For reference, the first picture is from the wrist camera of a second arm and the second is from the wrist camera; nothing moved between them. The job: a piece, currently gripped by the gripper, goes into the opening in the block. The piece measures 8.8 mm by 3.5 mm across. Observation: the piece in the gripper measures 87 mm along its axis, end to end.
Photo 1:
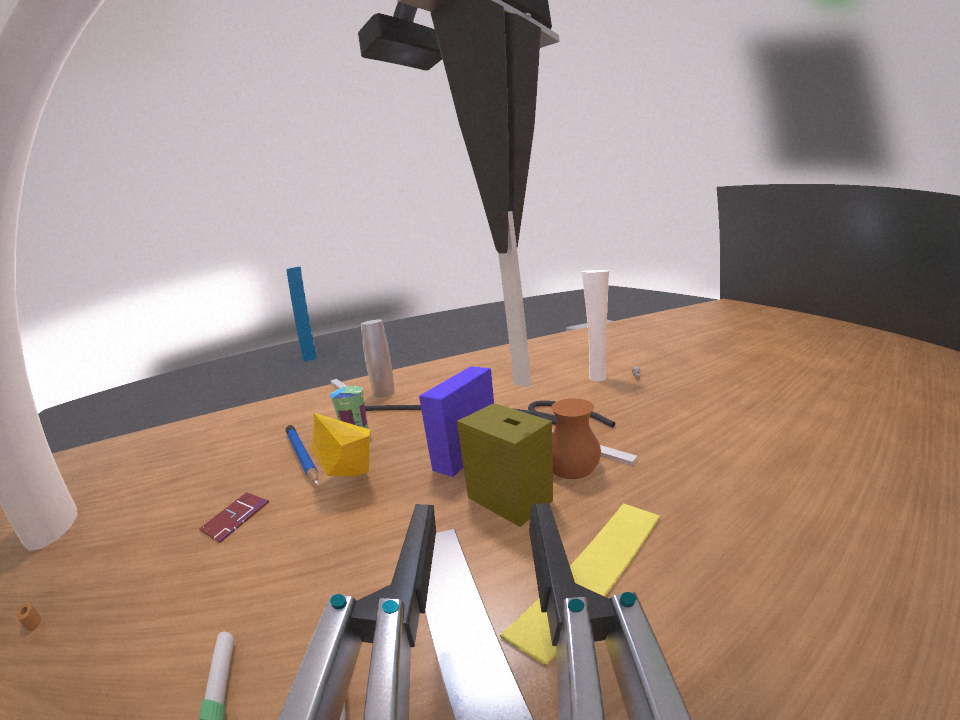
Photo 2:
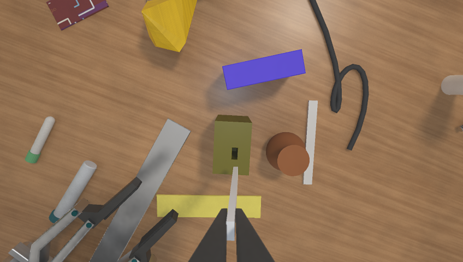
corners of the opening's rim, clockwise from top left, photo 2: [232, 147], [237, 147], [237, 159], [231, 159]
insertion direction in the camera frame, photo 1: [0.10, 0.95, 0.31]
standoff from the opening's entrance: 23.3 mm
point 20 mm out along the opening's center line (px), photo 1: [509, 387]
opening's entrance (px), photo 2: [234, 153]
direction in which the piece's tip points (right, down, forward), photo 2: [0.04, -0.15, 0.99]
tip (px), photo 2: [235, 172]

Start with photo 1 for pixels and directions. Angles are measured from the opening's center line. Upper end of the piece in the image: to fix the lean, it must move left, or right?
right

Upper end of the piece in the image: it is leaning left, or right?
left
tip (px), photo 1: [522, 384]
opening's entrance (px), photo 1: [511, 421]
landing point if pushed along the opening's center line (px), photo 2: [235, 164]
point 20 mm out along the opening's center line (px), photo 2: [235, 159]

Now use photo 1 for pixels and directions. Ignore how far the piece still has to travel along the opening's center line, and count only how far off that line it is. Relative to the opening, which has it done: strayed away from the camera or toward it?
toward

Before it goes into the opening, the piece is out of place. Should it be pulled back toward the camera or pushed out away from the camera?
Pushed out
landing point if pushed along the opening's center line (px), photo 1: [525, 424]

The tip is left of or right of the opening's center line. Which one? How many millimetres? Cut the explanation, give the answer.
right, 7.0 mm

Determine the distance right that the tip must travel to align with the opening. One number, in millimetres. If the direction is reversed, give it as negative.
-7.0
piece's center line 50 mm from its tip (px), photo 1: [512, 288]

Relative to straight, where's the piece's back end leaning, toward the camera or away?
It's leaning toward the camera.

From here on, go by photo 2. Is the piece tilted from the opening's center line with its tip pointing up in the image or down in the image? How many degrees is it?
down, 0.4°

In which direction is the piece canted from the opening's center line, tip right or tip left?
right

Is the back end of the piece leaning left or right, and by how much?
Left, 2.5°
